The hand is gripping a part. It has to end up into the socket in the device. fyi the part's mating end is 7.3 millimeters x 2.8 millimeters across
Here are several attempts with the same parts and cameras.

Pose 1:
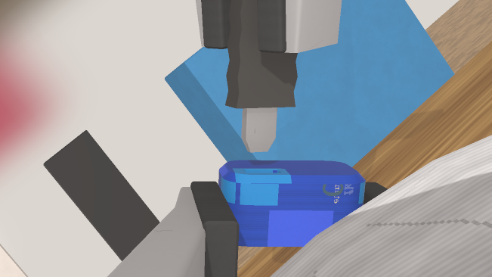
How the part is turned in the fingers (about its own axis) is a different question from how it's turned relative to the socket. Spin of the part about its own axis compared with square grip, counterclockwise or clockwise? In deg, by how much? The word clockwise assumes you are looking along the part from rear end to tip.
clockwise, 21°
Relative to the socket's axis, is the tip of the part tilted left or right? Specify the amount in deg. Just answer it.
0°
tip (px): [257, 151]
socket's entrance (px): [262, 171]

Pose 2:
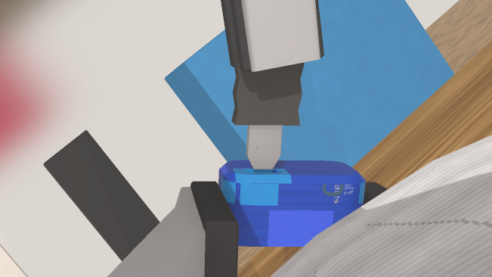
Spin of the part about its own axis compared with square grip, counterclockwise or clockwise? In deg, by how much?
0°
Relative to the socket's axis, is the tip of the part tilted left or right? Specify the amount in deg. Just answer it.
0°
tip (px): [262, 168]
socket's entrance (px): [262, 171]

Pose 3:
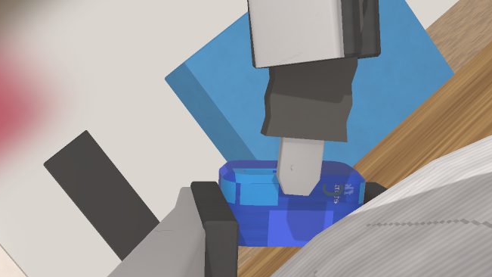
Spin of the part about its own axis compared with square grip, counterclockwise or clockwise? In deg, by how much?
counterclockwise, 28°
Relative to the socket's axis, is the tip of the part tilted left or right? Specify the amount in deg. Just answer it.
left, 3°
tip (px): [295, 194]
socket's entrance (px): [262, 171]

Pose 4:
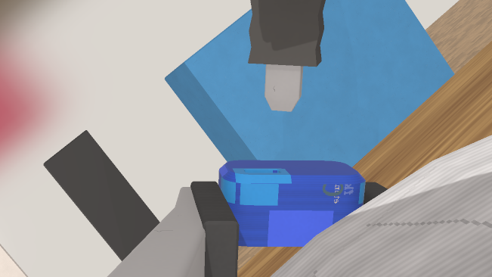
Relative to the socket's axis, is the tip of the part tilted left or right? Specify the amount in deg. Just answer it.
0°
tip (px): [282, 110]
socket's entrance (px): [262, 171]

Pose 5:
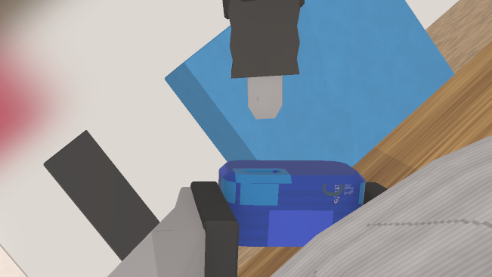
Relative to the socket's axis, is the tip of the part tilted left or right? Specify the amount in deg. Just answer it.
right, 4°
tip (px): [265, 117]
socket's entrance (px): [262, 171]

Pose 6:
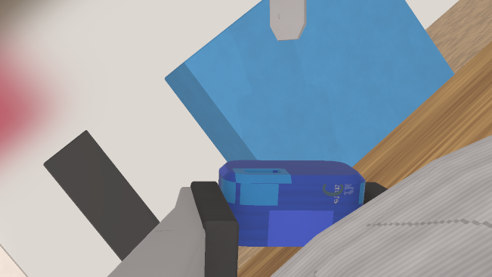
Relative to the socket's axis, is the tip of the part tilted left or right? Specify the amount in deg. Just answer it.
right, 4°
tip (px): [288, 39]
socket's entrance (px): [262, 171]

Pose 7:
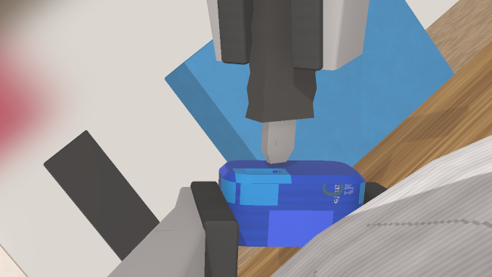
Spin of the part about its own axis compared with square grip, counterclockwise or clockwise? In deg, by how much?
clockwise, 24°
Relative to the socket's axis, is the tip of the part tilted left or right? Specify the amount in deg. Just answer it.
0°
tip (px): [276, 161]
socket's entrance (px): [262, 171]

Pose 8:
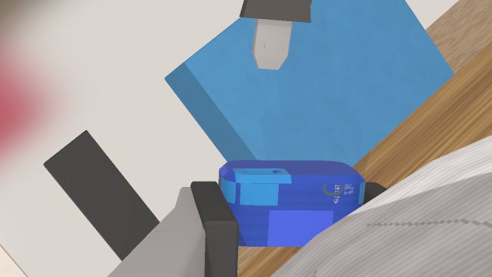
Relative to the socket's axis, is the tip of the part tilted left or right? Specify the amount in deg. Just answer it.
left, 4°
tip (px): [267, 68]
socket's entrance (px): [262, 171]
